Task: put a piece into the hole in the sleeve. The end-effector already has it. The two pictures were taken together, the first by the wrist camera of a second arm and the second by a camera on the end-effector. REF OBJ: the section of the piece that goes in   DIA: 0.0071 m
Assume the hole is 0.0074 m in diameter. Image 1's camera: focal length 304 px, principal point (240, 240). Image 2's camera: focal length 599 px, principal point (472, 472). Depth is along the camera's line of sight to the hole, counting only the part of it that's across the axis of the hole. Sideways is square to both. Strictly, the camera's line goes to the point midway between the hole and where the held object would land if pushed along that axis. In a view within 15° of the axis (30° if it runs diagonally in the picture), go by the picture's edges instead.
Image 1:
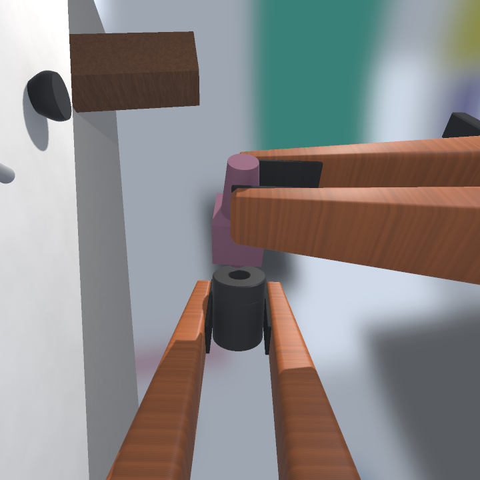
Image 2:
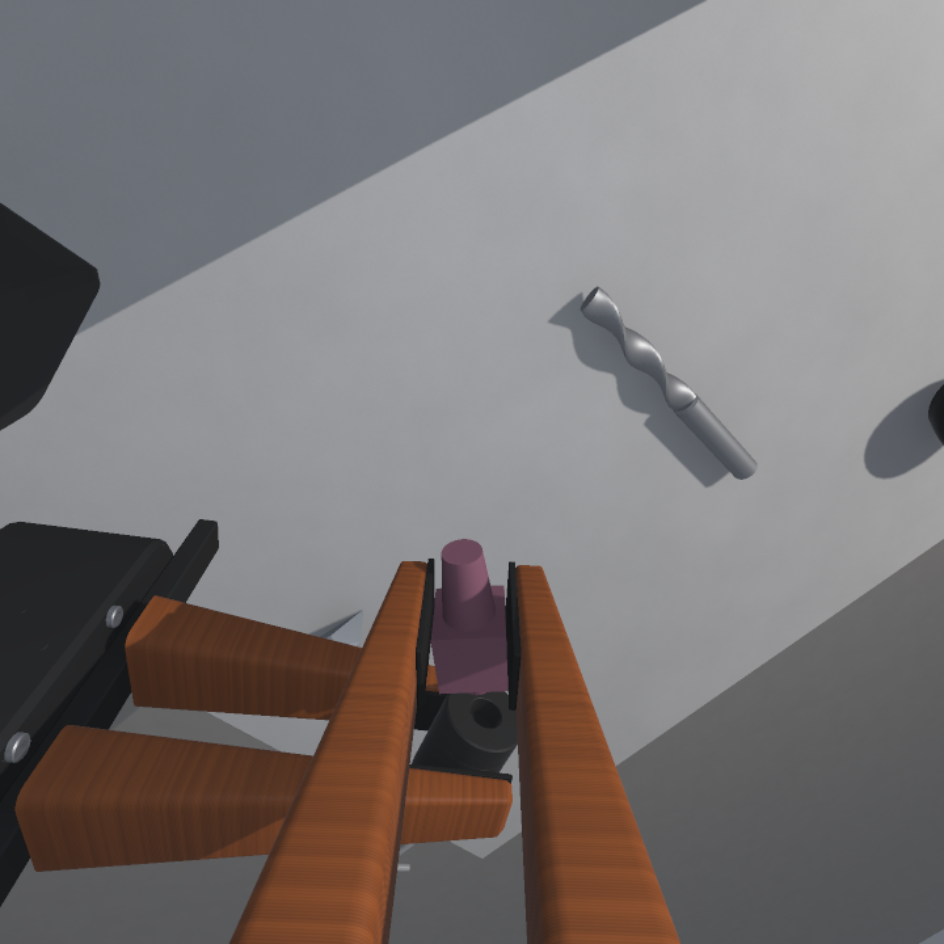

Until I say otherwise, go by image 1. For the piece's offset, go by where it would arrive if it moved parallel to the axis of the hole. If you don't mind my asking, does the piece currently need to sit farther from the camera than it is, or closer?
farther
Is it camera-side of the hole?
Yes.
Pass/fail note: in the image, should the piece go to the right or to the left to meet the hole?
To the right
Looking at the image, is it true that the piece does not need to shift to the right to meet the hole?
No
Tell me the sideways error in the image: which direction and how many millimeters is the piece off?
Left, 1 mm
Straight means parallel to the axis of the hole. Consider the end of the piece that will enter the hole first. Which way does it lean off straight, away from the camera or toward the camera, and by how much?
Away from the camera, 26°
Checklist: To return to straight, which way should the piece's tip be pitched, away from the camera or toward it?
The tip should be pitched 26° toward the camera.
